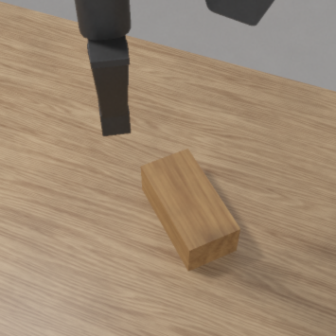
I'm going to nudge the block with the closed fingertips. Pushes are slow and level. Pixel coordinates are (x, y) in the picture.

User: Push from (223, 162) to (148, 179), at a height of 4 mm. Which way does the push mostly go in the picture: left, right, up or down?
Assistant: left

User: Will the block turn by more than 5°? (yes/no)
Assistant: yes
